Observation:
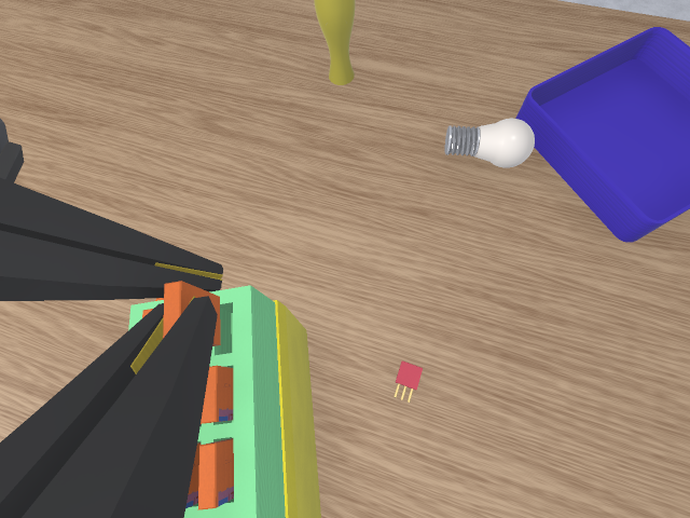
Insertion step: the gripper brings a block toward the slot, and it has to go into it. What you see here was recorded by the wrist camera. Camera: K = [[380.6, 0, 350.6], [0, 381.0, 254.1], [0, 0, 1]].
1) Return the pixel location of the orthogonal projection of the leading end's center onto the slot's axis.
(213, 324)

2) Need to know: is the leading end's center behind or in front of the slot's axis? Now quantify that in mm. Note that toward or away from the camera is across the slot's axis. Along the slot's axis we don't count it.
0.7 mm behind

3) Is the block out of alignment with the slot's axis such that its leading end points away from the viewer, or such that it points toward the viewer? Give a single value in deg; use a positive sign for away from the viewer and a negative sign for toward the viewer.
1

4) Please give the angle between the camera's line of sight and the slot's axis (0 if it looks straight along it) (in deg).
28

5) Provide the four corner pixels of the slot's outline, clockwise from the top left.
(215, 305), (232, 302), (233, 352), (214, 355)

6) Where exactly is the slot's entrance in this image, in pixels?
(223, 328)

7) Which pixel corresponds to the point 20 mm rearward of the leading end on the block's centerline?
(188, 315)

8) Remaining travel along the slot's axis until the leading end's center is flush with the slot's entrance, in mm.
10.0 mm

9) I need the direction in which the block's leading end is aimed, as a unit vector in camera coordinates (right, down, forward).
[0.15, 0.30, 0.94]

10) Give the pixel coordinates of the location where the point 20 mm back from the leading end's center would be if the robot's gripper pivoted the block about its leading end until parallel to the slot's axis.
(188, 312)

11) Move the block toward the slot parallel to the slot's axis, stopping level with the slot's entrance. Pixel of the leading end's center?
(223, 325)

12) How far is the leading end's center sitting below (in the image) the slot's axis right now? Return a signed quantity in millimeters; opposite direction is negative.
-1.0

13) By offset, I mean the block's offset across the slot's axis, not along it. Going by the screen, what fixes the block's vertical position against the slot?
Bring it lower
